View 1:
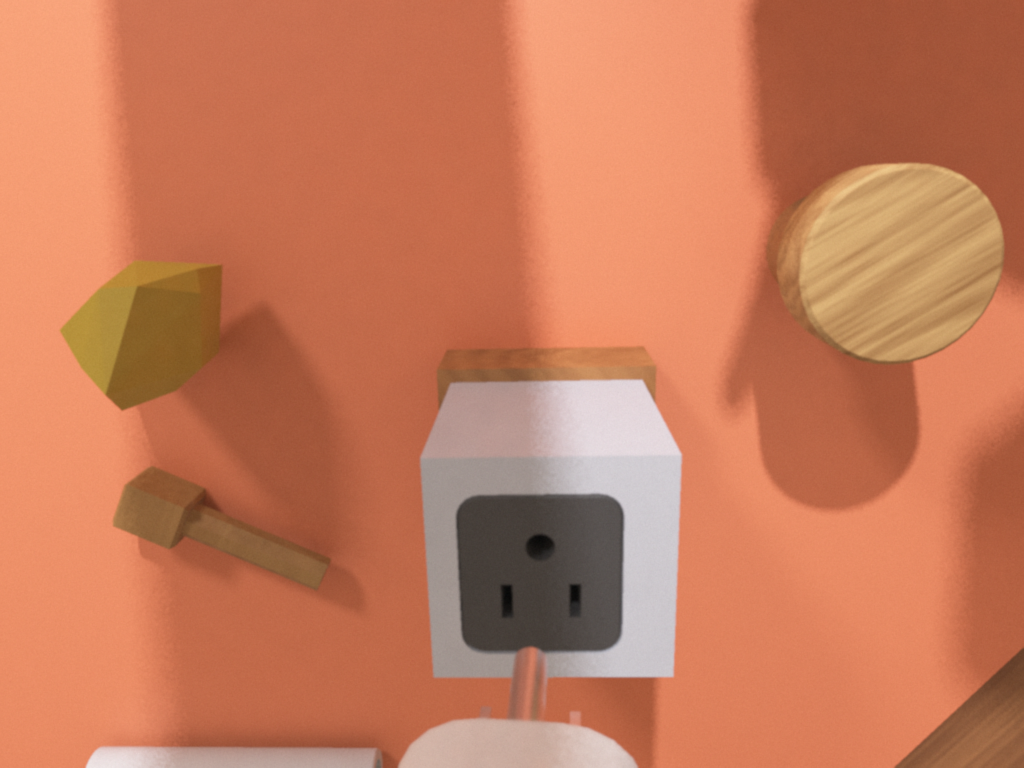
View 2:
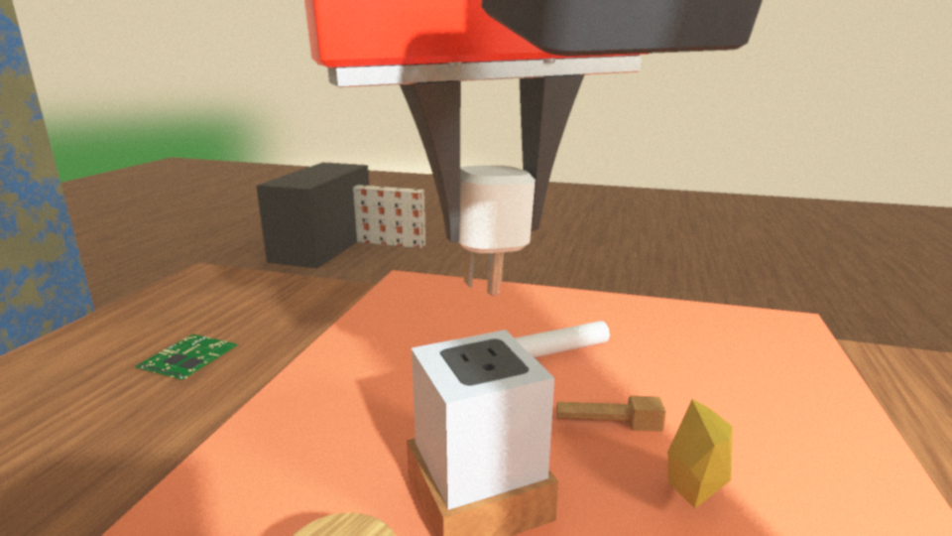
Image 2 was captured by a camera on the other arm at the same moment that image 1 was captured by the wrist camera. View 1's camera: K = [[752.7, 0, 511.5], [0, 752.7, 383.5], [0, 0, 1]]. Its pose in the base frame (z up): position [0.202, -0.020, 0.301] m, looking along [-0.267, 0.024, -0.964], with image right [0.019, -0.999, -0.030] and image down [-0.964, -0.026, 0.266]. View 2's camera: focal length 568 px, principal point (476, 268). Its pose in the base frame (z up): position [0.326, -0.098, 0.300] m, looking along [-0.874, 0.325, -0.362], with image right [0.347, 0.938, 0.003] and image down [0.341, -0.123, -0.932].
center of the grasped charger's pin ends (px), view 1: (530, 695)
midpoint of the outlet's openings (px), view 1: (540, 576)
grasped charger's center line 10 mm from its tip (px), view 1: (526, 747)
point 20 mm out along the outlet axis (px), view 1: (541, 641)
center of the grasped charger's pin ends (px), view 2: (487, 288)
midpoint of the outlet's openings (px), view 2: (482, 360)
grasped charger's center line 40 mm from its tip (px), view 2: (493, 190)
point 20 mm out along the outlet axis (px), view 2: (483, 317)
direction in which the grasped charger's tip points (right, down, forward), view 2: [-0.05, 0.94, 0.34]
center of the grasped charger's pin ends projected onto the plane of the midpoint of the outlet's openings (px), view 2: (486, 359)
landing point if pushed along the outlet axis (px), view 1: (531, 576)
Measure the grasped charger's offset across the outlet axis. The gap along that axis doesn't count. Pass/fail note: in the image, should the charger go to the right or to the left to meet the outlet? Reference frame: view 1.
To the right
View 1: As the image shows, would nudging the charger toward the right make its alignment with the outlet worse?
No
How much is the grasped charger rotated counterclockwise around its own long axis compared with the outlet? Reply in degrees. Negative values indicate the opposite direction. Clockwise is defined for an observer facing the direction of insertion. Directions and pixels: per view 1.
-1.4
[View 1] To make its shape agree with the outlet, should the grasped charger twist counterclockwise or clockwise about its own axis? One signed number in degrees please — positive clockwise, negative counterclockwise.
-1.4
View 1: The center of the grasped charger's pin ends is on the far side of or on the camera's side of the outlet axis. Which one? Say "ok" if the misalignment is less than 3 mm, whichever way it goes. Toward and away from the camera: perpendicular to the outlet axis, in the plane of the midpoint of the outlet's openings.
ok
